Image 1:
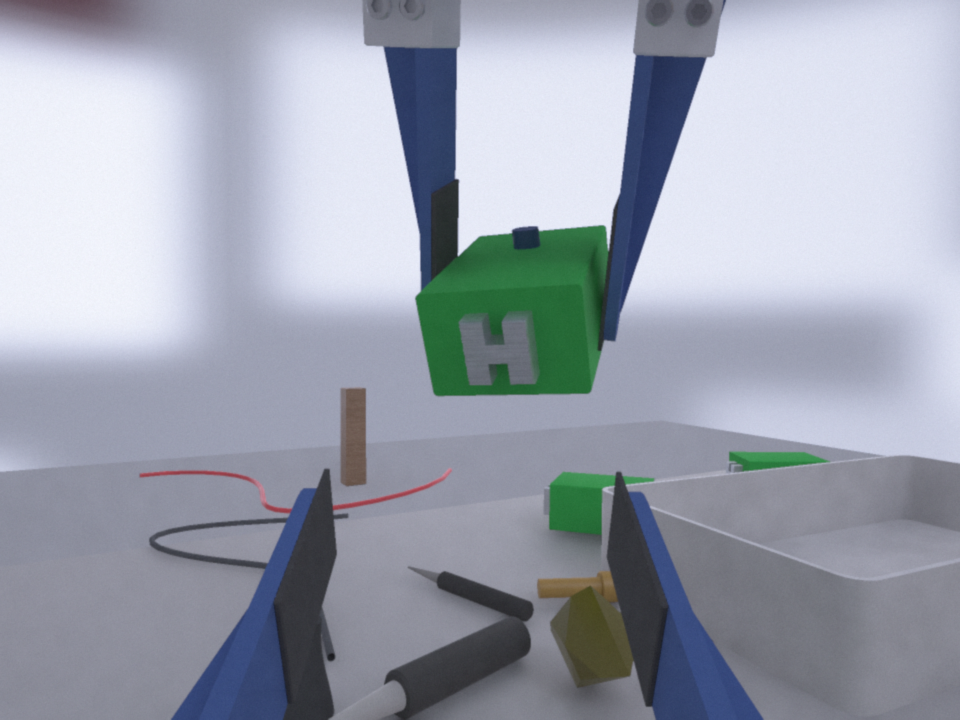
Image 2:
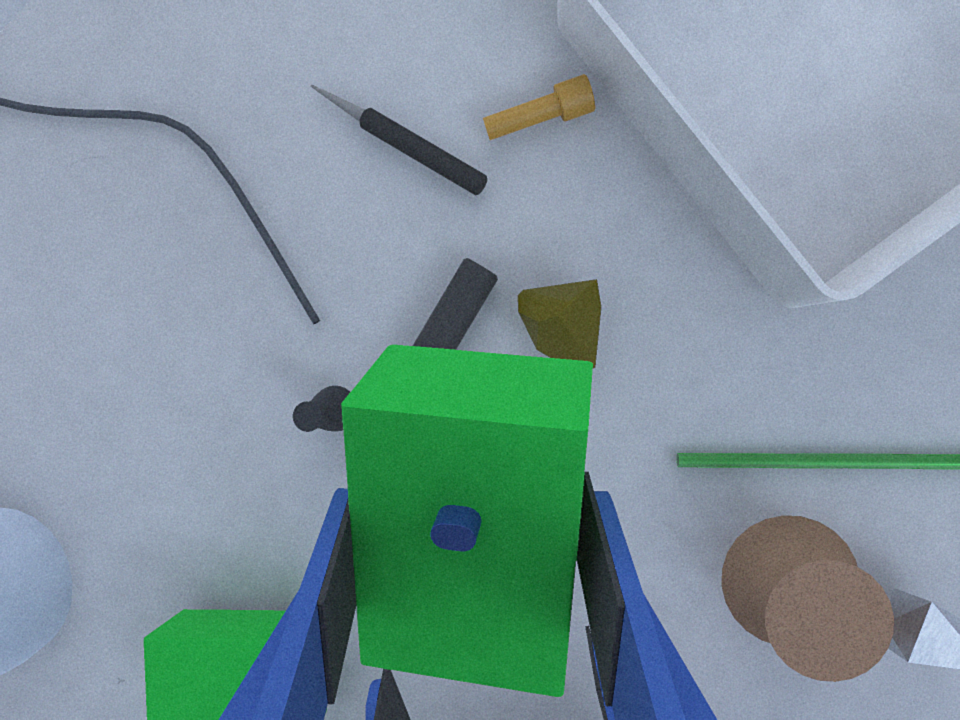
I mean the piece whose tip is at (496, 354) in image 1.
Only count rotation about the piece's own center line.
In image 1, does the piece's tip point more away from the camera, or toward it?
Toward
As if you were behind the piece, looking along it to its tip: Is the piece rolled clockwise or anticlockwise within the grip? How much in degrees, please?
10.4 degrees clockwise
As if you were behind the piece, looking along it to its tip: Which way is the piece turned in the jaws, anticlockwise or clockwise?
Clockwise
